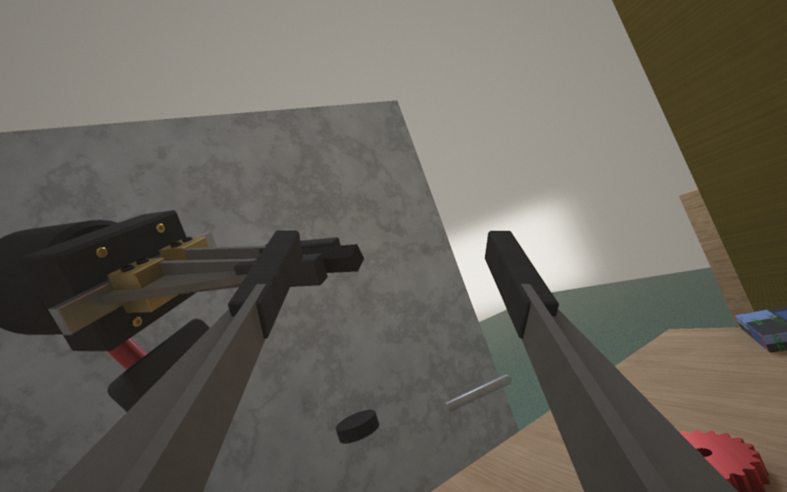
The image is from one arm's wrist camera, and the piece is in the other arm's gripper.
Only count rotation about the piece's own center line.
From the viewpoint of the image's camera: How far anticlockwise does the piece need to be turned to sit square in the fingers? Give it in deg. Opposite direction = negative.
-17
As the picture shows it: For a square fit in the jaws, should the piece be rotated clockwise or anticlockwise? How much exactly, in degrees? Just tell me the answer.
Clockwise, 17 deg
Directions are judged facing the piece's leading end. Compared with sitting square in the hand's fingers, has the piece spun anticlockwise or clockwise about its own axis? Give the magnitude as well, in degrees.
Anticlockwise, 17 deg
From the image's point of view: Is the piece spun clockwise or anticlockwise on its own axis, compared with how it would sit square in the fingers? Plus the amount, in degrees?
Anticlockwise, 17 deg
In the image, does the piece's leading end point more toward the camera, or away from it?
Toward
